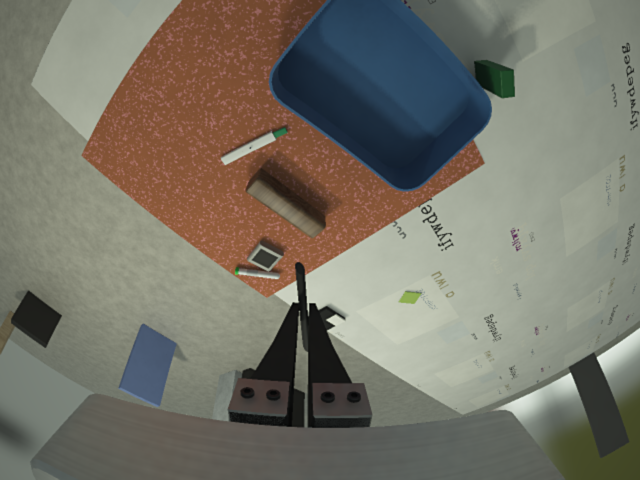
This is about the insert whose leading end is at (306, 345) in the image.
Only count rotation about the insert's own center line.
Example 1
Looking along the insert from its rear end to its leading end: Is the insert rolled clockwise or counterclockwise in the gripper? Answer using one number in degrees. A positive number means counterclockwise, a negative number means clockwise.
15.6
